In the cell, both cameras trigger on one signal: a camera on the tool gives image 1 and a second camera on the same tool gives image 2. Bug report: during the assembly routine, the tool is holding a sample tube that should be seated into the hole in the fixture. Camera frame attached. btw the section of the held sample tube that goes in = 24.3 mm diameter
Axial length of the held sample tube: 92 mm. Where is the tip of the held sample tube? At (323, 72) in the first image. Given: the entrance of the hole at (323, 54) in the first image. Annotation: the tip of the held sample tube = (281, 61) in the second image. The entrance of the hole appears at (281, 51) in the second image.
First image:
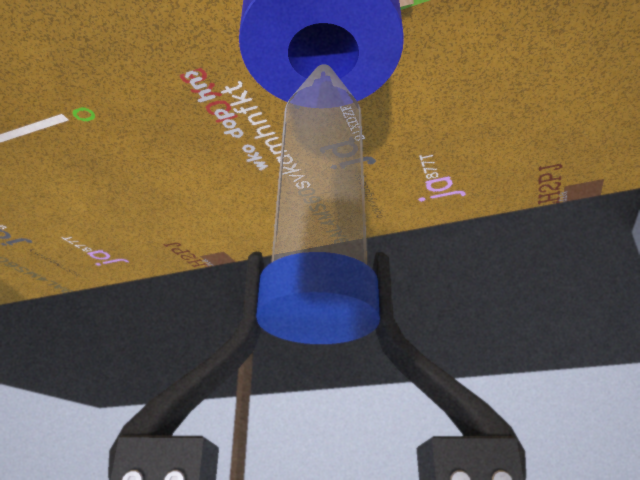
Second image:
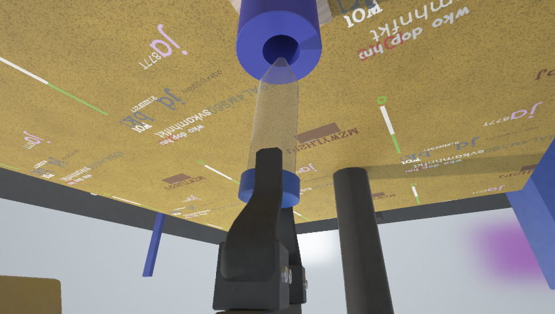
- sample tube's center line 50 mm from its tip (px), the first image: (321, 184)
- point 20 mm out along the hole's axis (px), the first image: (323, 95)
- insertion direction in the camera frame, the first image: [0.00, -0.87, 0.48]
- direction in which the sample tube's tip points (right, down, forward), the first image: [0.02, -0.83, 0.55]
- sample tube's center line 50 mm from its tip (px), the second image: (275, 125)
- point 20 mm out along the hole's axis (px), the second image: (281, 73)
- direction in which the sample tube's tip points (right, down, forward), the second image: [0.07, -0.89, 0.46]
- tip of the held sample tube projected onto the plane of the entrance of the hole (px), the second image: (281, 51)
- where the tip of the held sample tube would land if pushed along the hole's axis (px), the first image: (323, 54)

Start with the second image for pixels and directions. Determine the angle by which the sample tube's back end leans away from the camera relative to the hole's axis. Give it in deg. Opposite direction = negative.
2

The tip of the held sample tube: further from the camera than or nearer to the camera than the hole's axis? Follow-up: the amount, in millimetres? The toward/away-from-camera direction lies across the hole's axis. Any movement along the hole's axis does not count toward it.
nearer, 0.1 mm

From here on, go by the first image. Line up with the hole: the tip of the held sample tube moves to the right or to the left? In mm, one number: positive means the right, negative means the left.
-0.1
